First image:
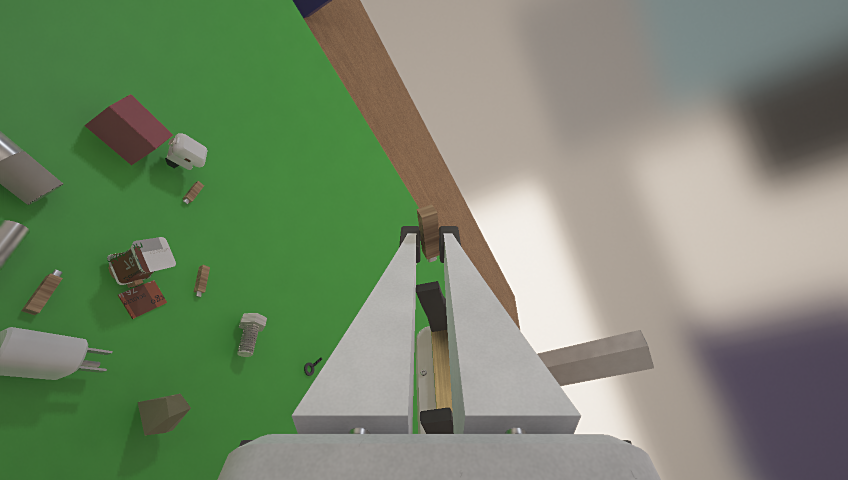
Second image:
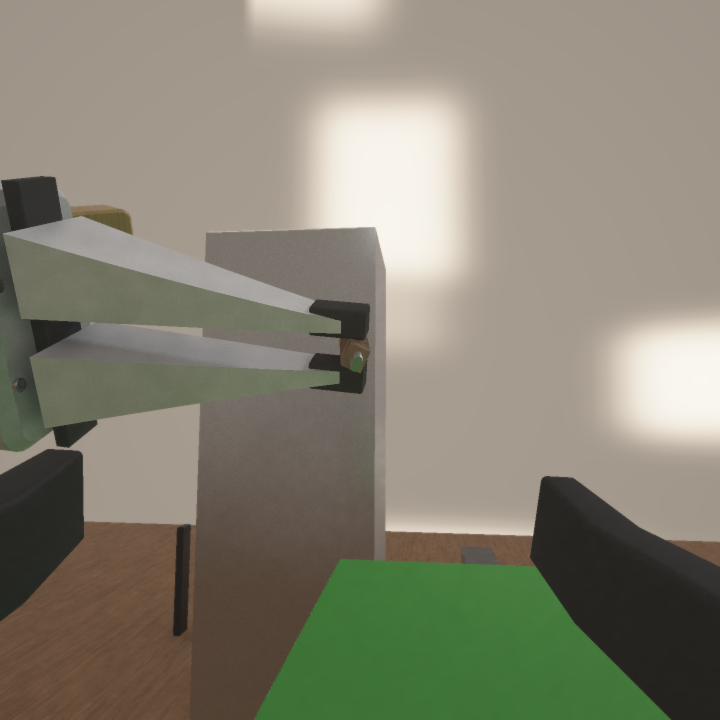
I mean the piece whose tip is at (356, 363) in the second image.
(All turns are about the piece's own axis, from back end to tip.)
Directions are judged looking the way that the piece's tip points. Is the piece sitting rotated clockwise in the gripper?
No

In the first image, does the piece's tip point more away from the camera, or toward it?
Away

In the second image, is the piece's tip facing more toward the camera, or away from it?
Toward

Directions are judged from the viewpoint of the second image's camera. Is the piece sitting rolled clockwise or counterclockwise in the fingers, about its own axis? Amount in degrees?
Clockwise, 21.9°

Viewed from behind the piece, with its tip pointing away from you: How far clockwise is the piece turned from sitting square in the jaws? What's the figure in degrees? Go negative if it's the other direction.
-21.9

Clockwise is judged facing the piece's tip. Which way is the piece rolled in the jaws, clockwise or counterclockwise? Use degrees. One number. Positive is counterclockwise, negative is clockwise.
-21.9
